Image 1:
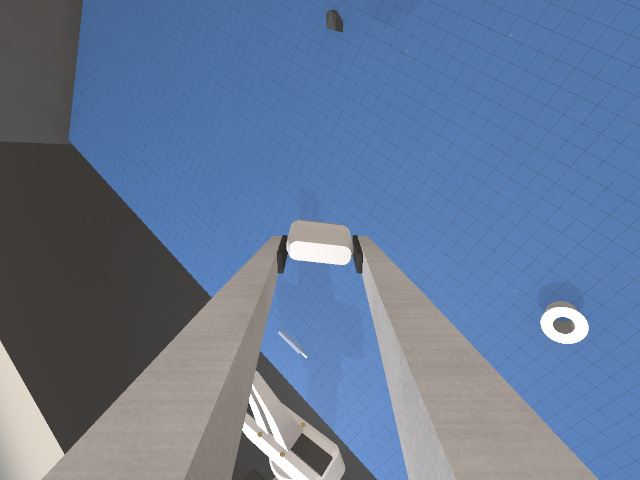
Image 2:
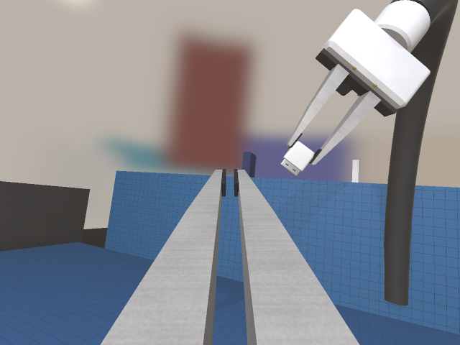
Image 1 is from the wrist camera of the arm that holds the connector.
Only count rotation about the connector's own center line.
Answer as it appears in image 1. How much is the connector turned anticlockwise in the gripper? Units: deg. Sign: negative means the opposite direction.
-7

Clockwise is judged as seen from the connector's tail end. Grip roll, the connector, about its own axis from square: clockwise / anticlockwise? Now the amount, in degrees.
clockwise, 7°

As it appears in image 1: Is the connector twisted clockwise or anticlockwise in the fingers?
clockwise

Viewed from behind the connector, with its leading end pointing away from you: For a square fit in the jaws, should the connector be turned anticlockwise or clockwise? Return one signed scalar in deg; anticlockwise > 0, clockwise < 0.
7
